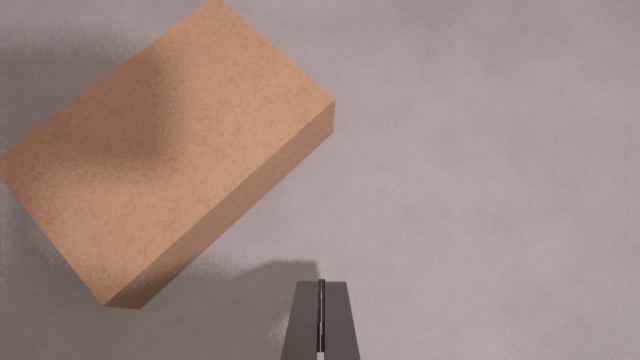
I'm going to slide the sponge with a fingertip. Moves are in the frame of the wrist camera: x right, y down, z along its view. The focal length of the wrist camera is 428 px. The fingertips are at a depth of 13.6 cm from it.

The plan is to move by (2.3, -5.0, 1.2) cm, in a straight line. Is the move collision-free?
Yes.

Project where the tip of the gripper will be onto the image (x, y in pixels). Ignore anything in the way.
(387, 138)
